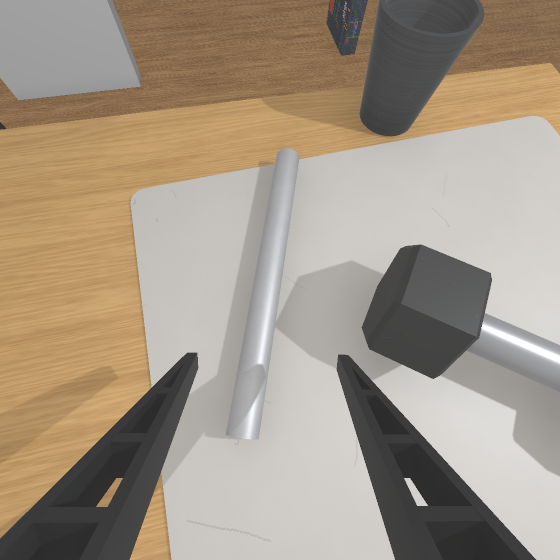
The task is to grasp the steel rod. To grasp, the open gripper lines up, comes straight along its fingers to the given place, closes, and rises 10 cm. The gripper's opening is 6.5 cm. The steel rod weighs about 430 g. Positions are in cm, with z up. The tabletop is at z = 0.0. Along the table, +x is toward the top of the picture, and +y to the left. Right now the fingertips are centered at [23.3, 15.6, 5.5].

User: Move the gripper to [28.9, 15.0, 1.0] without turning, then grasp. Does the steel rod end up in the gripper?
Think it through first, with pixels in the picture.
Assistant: Open fingertips: [228, 283] and [325, 285]
Their height above the table: 1.0 cm
Way in: clear.
The fingers overlap it by 1.5 cm from their tips.
Width at the pads: 1.8 cm
Once gripped, the pads press on it about 5° from head-on.
Weight: about 430 g
Center of mass: [269, 271]
The pads can hold that.
Answer: Yes

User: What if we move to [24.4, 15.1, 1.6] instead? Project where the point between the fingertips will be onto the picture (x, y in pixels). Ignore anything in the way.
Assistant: [276, 350]

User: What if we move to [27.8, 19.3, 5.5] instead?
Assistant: [197, 270]

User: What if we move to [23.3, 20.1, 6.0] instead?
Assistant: [168, 359]

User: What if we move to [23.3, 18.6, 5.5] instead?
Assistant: [202, 361]

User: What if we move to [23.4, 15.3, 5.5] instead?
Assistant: [274, 358]

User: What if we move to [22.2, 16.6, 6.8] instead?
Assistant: [243, 383]

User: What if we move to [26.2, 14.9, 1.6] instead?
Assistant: [280, 321]

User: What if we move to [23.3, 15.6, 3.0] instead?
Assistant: [267, 367]
